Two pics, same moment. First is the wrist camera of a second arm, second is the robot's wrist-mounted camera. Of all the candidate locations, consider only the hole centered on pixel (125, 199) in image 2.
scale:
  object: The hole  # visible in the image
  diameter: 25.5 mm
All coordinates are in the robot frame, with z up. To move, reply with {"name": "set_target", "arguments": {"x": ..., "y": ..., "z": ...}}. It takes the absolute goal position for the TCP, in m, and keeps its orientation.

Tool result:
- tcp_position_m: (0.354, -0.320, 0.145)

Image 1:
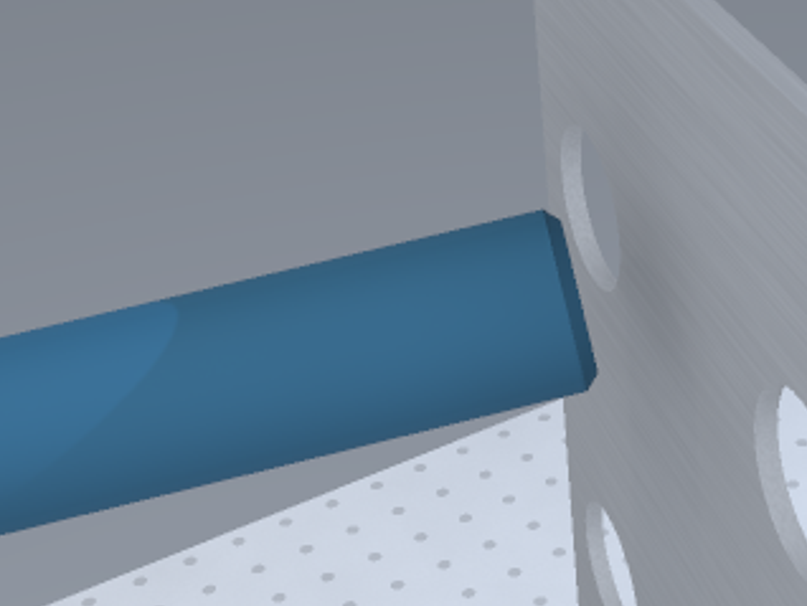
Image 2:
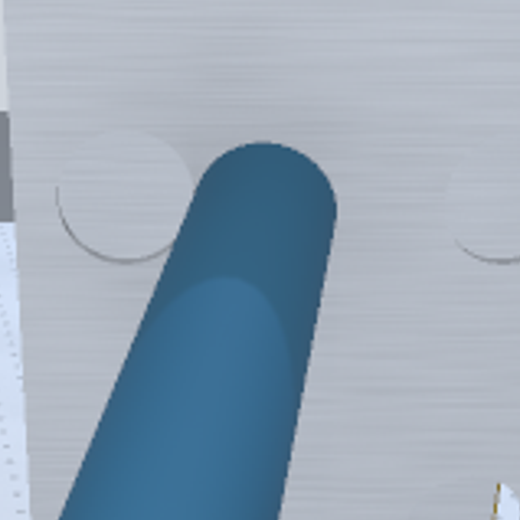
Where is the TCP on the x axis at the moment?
0.354
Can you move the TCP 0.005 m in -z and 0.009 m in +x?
{"name": "set_target", "arguments": {"x": 0.363, "y": -0.320, "z": 0.140}}
